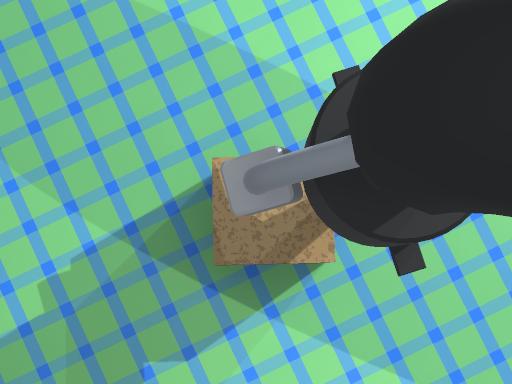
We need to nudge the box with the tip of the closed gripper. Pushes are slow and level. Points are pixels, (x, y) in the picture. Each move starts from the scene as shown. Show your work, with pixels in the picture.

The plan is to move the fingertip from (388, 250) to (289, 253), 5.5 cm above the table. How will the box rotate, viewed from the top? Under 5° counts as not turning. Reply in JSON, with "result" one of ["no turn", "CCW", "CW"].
Center of mass: (271, 213)
Looking along the push, its line passes 2.6 cm left of the center of mass.
Pushing on the left turns it clockwise.
Answer: {"result": "CW"}

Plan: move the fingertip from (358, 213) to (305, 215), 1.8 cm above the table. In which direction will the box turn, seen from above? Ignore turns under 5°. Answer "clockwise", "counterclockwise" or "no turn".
Center of mass: (271, 213)
Looking along the push, its line passes 0.1 cm left of the center of mass.
That leaves almost no lever to turn it.
Answer: no turn
